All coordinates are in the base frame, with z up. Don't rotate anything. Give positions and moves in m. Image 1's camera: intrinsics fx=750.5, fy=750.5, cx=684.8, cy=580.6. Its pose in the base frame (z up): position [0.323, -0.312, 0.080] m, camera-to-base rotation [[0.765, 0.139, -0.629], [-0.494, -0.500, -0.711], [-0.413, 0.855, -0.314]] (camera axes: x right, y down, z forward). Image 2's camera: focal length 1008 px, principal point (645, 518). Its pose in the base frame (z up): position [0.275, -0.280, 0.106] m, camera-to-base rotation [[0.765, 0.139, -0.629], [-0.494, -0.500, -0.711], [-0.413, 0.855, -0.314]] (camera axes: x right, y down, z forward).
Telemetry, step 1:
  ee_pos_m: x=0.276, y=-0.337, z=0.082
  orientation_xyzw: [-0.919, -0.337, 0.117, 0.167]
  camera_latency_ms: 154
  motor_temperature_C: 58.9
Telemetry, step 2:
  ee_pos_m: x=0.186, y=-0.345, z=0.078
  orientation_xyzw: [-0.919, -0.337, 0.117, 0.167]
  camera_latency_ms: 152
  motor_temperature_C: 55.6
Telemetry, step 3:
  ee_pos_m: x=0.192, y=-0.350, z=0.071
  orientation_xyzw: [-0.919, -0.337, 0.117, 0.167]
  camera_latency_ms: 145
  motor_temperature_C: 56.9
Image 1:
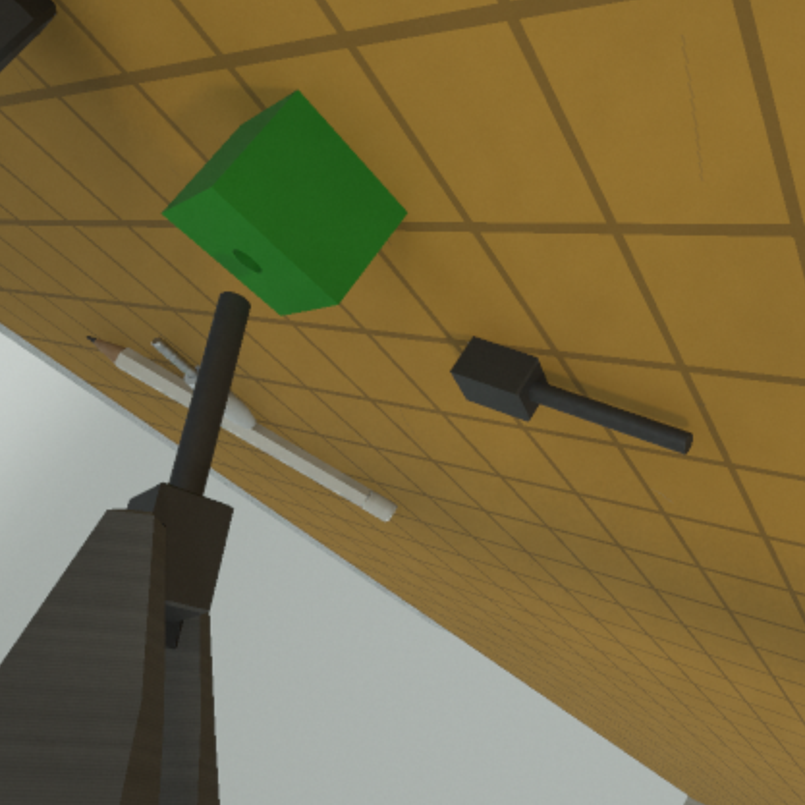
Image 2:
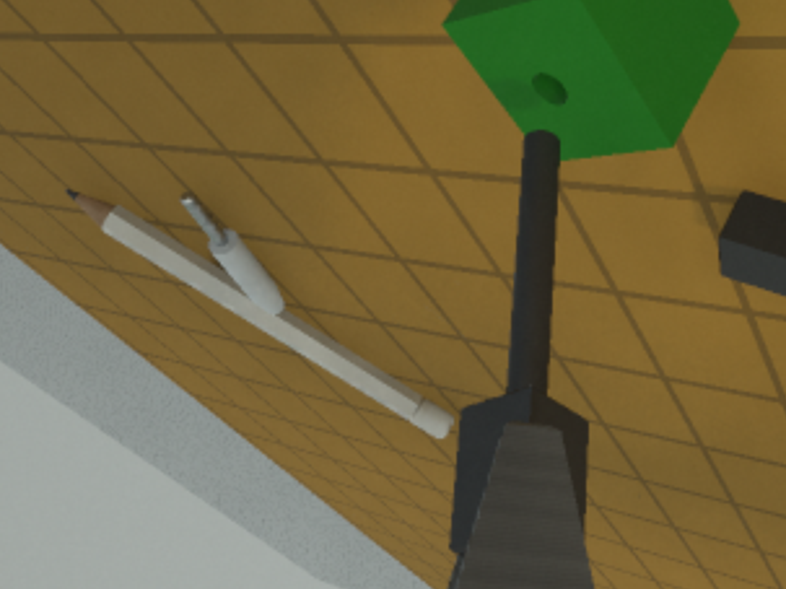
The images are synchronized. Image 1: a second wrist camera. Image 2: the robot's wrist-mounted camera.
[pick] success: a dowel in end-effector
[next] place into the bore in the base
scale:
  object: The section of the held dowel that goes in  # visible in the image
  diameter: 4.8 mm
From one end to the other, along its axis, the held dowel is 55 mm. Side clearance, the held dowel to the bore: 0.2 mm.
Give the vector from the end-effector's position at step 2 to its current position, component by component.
x=0.006, y=-0.005, z=-0.007
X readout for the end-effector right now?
0.192
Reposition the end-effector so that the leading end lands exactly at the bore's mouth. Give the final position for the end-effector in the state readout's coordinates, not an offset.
x=0.190, y=-0.348, z=0.064
